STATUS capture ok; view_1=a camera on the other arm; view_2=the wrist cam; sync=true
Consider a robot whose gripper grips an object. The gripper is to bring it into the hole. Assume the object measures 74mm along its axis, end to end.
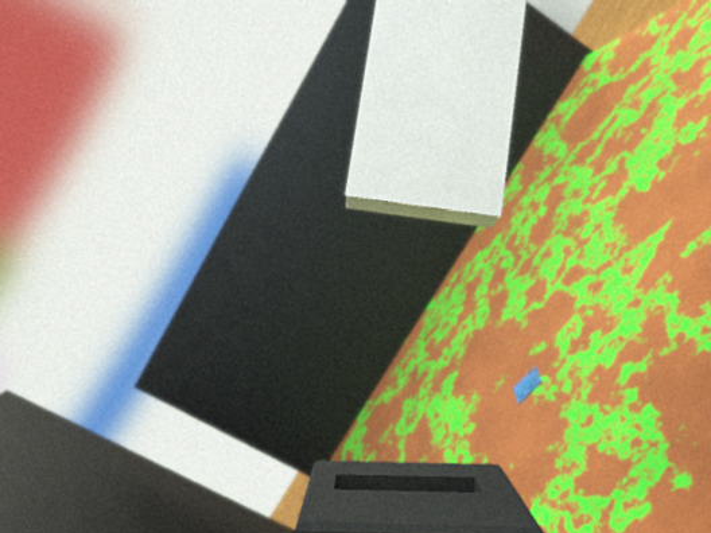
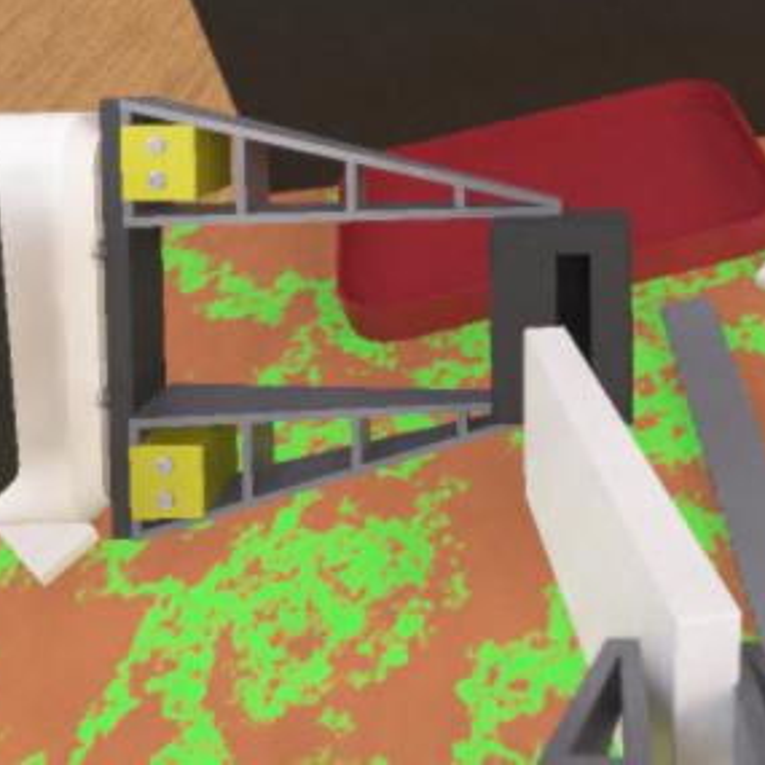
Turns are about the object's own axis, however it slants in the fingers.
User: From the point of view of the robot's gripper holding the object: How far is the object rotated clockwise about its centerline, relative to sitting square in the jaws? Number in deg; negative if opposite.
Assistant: 1
